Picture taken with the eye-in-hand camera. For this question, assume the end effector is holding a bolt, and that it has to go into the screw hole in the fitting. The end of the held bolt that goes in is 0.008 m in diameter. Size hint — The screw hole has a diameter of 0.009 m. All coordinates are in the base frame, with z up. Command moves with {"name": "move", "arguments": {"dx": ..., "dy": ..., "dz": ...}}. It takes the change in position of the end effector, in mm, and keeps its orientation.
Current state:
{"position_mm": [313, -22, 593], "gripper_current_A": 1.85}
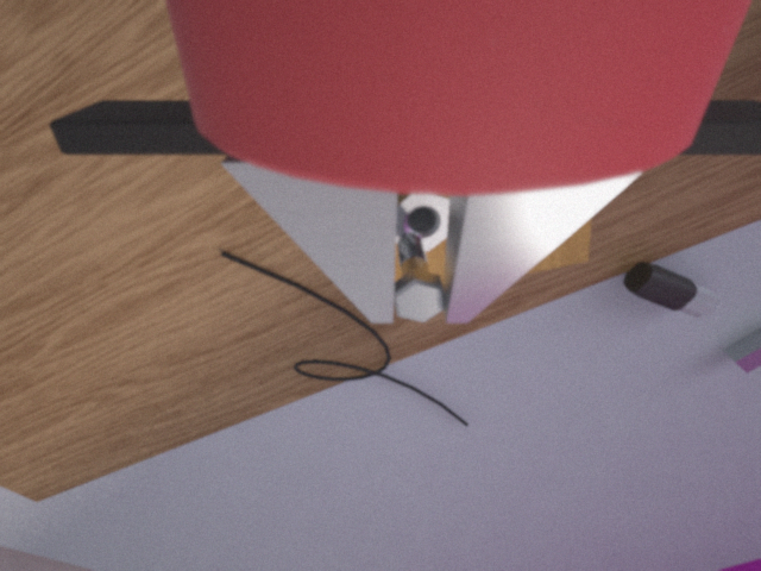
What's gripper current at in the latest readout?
1.85 A
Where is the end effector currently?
[313, -22, 593]
